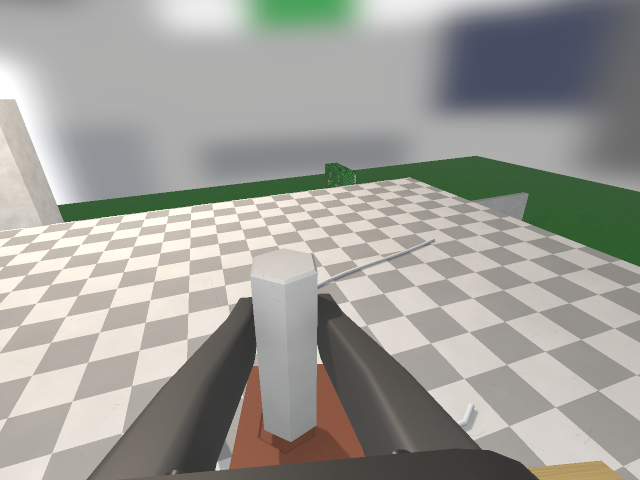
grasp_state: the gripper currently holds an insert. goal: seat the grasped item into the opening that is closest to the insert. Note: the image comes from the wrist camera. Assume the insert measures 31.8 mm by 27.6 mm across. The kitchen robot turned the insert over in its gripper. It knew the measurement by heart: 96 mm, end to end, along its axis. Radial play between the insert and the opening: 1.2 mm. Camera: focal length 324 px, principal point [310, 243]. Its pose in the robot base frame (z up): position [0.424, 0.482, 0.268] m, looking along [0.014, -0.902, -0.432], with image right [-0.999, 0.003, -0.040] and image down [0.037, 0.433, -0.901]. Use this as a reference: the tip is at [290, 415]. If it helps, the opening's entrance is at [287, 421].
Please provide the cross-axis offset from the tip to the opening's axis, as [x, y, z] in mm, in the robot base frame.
[2.6, -4.7, 0.0]
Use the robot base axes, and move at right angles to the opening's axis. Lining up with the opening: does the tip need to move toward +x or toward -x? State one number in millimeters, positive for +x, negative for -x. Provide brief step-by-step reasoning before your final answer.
Move to the right ≈ -1.9 mm, along [-0.99, -0.15, 0.00]
Move away from the viewer ≈ 5.0 mm, along [0.15, -0.99, 0.00]
x: -1.9 × -0.99 + 5.0 × 0.15 = 2.6 mm
So: 2.6
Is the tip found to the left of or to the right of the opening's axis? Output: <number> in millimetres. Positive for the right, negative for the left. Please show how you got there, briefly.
Tip at [290, 415], opening at [287, 421]
Gap along the axis ≈ 11.4 mm
Pushed straight in, it lands at [291, 429]
Its miss has a component of 3.3 px to the right
Scale that way ≈ 1.75 px/mm
Offset = 3.3 / 1.75 = 1.9 mm
So: 1.9
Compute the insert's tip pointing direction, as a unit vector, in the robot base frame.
[0.04, 0.01, -1.00]
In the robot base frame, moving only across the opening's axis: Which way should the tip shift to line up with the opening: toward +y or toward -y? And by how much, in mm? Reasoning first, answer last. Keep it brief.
Move to the right ≈ -1.9 mm, along [-0.99, -0.15, 0.00]
Move away from the viewer ≈ 5.0 mm, along [0.15, -0.99, 0.00]
y: -1.9 × -0.15 + 5.0 × -0.99 = -4.7 mm
So: 4.7 mm -y
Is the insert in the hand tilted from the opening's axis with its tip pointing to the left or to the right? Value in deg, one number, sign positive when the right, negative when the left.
-2
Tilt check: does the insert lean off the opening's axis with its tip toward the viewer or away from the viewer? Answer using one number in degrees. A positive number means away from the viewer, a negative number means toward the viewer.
0
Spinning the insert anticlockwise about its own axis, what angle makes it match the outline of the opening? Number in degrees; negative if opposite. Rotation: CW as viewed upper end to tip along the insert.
-5
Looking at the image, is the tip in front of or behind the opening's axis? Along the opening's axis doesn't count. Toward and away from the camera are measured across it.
in front
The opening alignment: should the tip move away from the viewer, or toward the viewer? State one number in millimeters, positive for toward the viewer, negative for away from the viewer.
-5.0
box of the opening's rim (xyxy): [260, 397, 313, 449]
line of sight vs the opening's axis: 36 degrees
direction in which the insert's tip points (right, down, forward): [0.00, 0.91, 0.42]
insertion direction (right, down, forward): [0.04, 0.90, 0.43]
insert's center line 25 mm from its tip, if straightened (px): [286, 383]
